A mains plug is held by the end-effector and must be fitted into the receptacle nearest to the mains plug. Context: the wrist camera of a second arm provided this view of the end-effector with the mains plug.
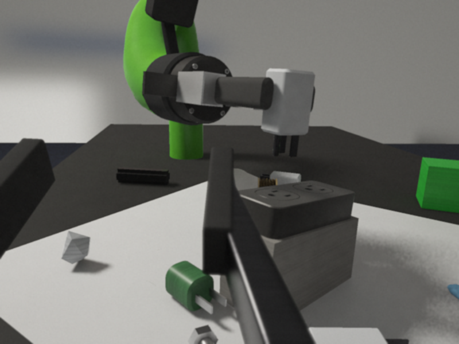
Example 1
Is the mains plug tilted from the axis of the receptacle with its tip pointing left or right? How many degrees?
1° right
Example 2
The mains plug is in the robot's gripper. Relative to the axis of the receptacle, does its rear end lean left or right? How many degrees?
1° left
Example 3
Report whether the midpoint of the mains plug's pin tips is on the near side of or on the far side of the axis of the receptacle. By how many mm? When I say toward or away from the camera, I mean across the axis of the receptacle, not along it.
Can't tell exactly from this view: somewhere between 5.0 mm to the near side and 8.0 mm to the far side. A closer look or another angle would help.
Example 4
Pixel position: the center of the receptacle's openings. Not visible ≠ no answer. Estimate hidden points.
(277, 194)
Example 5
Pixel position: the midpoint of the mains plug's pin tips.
(281, 155)
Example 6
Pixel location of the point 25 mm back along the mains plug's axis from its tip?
(285, 120)
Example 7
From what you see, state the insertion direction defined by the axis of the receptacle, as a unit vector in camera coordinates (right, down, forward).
[-0.09, 0.98, 0.20]
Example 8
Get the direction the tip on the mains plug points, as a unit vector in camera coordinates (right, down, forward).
[-0.08, 0.97, 0.25]
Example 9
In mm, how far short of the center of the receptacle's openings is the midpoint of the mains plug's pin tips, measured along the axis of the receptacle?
29.0 mm
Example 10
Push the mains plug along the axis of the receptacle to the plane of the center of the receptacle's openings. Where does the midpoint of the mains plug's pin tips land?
(276, 193)
